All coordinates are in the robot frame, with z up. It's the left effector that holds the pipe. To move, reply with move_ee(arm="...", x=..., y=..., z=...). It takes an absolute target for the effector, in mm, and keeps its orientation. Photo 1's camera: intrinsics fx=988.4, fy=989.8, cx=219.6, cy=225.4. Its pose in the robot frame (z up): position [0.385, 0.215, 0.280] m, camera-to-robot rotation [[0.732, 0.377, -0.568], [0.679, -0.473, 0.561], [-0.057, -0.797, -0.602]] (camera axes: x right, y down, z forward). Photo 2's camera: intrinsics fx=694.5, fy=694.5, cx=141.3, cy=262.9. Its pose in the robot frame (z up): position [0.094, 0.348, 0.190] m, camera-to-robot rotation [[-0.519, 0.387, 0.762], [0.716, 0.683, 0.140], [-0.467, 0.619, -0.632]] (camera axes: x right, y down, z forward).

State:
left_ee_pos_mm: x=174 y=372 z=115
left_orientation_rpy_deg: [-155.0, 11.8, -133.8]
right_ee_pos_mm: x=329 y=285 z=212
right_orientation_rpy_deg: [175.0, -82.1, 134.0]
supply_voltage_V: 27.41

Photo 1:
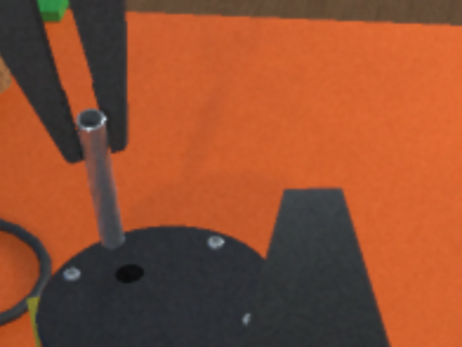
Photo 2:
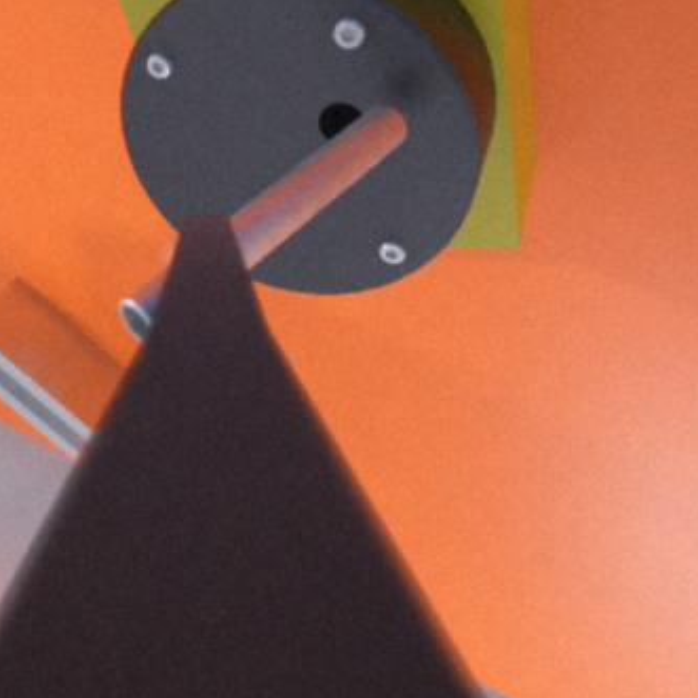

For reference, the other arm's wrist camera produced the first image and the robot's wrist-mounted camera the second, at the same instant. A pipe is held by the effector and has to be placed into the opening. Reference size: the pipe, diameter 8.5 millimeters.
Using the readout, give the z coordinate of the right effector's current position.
212
